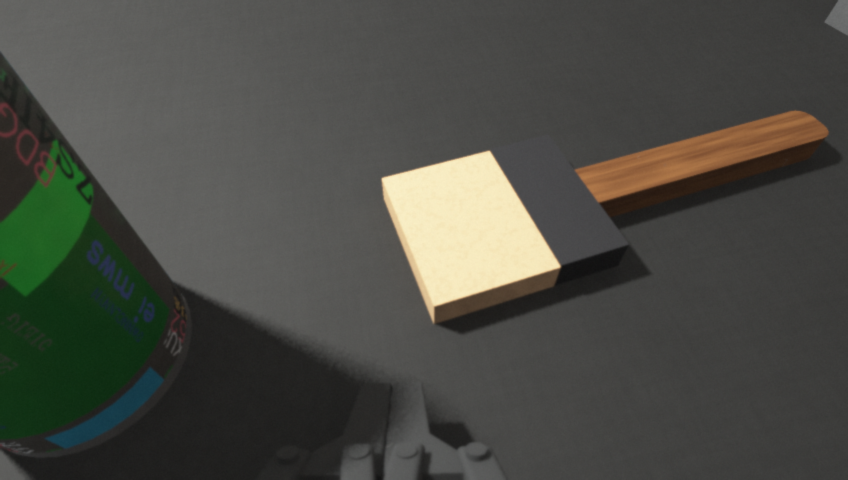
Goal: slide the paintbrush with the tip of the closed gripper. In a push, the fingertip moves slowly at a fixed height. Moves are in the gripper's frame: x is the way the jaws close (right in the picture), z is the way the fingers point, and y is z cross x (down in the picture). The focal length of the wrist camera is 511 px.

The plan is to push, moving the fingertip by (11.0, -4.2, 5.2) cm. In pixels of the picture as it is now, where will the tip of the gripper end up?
(699, 221)

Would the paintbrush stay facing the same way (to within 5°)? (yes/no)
yes
